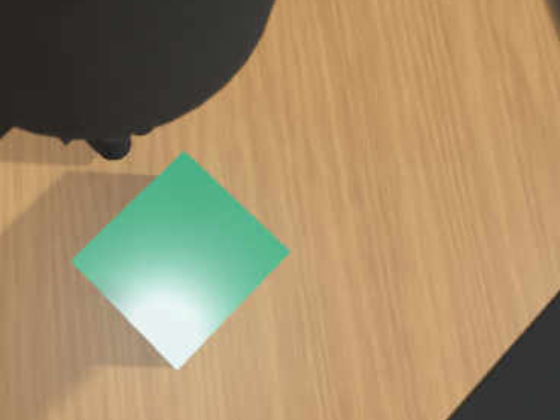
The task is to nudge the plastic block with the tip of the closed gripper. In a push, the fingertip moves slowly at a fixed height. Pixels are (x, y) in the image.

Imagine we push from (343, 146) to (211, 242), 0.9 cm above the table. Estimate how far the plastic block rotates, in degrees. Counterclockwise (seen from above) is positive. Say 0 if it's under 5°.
0
